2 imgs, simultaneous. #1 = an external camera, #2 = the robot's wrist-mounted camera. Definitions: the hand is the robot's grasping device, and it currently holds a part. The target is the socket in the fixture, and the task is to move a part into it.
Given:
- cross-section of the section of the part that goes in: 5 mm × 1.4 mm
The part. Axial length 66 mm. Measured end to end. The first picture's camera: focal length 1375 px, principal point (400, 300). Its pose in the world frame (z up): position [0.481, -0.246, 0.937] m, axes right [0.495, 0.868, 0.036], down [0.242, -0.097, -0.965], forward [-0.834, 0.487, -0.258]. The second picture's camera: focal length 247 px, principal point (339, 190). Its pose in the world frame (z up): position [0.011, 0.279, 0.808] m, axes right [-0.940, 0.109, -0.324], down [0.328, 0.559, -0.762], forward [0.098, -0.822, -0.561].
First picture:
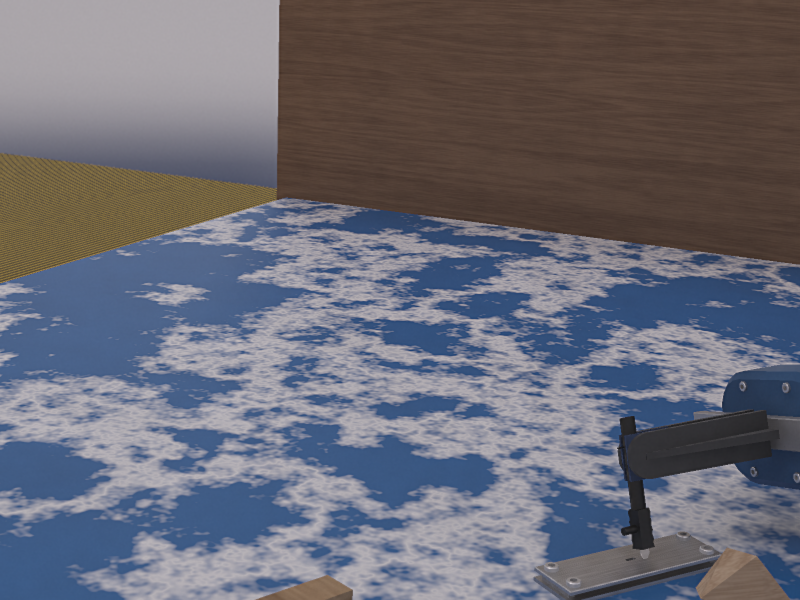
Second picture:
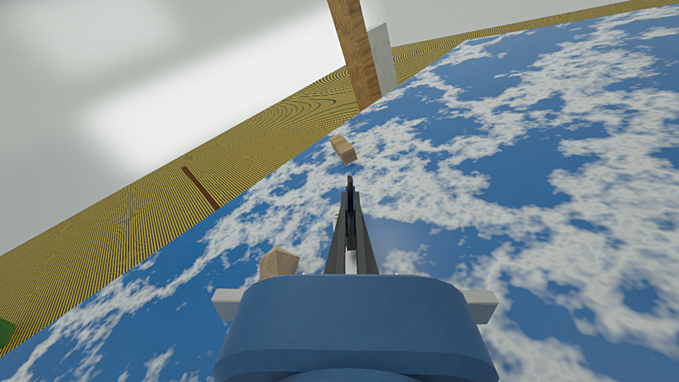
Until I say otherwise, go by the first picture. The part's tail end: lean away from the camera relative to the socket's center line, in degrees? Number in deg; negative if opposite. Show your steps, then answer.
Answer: If it were straight, the part would be seen about 65° from end-on
It's seen about 78° from end-on
Its tail end leans 78 - 65 = 13° further from the camera, so its bottom points nearer to the camera
Final answer: 13
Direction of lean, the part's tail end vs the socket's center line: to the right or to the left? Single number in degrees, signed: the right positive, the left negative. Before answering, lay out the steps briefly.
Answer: Bottom at (645, 558)
50 mm back along its center line: (631, 451)
If it were straight, that would be at (654, 456)
The difference has a component of 23.5 px to the left
At about 2.23 px/mm, that's 23.5 / 2.23 = 10.5 mm
Its tail end leans asin(10.5 / 50) = 12° that way, so its bottom points to the right
Final answer: -12
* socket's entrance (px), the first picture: (630, 559)
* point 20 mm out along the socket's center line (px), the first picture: (634, 518)
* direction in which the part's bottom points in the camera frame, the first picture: [0.13, 0.99, 0.01]
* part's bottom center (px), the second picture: (350, 251)
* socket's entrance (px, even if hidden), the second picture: (353, 244)
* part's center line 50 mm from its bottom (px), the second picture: (350, 198)
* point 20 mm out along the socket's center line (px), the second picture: (345, 227)
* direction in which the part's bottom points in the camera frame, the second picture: [0.03, 0.84, 0.55]
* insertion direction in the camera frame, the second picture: [0.32, 0.76, 0.56]
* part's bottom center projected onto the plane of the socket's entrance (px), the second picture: (351, 251)
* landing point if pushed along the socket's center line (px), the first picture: (645, 559)
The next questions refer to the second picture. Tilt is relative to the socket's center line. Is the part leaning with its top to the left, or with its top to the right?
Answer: Top to the right
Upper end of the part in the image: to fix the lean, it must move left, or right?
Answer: left
